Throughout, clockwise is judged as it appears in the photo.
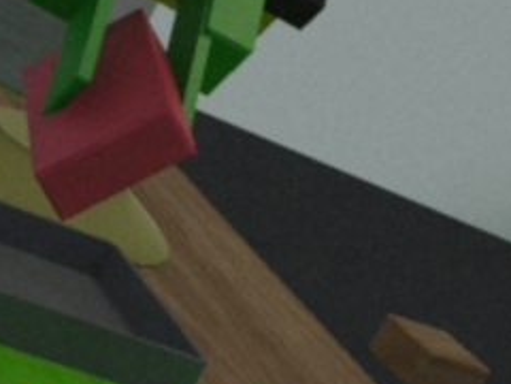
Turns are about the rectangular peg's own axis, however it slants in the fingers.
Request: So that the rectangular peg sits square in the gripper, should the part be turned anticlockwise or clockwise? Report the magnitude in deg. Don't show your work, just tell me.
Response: anticlockwise, 31.7°

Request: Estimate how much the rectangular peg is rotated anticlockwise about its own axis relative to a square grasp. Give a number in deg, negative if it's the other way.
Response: -31.7
